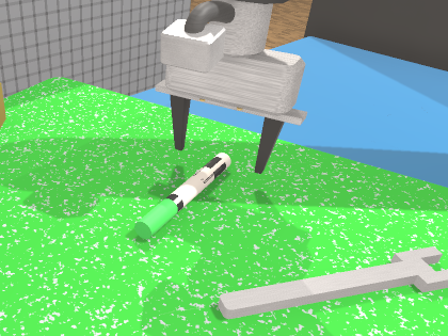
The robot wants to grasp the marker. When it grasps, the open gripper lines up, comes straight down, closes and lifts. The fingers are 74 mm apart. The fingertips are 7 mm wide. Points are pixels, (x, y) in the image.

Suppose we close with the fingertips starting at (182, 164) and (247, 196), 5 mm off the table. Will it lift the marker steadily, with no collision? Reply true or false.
true
